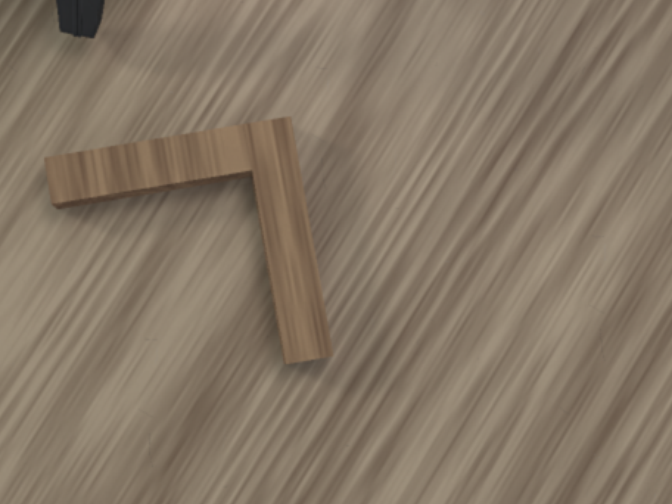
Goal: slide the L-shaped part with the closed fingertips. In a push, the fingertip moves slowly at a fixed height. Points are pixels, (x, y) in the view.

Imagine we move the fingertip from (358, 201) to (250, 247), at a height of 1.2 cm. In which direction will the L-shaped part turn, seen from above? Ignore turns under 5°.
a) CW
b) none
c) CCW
a
